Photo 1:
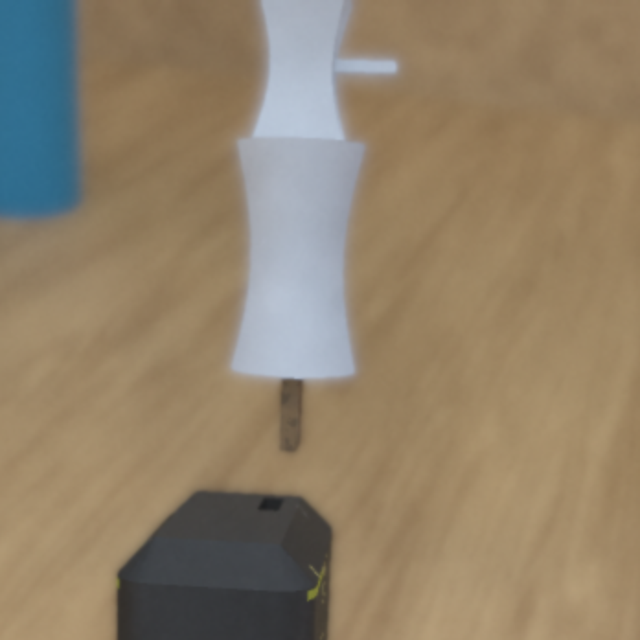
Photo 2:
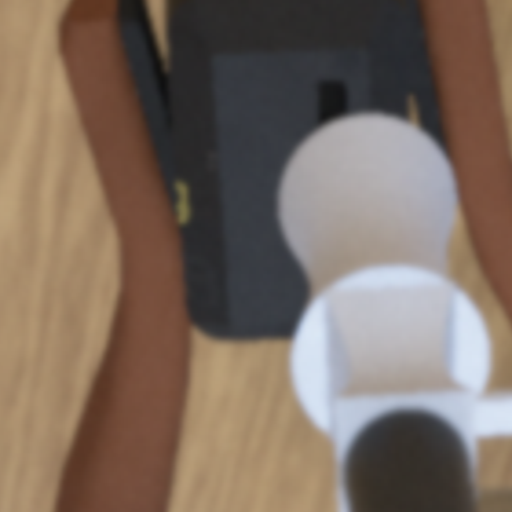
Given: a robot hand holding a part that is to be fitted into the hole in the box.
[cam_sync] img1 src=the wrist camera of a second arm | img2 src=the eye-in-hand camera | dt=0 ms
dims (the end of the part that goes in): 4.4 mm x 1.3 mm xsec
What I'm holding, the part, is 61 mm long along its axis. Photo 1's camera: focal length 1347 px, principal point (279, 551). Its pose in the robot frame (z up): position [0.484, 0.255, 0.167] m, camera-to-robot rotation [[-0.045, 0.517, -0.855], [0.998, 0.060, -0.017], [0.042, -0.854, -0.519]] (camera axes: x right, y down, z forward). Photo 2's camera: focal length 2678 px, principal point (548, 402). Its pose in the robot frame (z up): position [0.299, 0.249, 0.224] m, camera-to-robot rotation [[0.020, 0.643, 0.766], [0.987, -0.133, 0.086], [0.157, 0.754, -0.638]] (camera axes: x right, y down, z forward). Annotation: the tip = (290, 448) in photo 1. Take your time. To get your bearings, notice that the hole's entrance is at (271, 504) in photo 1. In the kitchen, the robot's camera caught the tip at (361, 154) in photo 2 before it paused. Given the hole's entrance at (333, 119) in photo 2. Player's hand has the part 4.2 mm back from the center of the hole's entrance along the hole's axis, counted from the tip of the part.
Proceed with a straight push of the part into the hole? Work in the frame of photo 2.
No. Shift the part 1 mm left. Then slide it straight in.
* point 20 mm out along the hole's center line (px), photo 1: (280, 220)
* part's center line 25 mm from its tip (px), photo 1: (303, 81)
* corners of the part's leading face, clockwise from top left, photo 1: (283, 443), (302, 444), (296, 453), (277, 452)
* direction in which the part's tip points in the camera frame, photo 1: [-0.03, 0.97, 0.24]
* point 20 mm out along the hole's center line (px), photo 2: (356, 305)
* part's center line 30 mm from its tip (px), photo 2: (406, 468)
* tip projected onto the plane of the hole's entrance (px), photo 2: (356, 119)
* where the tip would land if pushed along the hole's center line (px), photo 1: (288, 505)
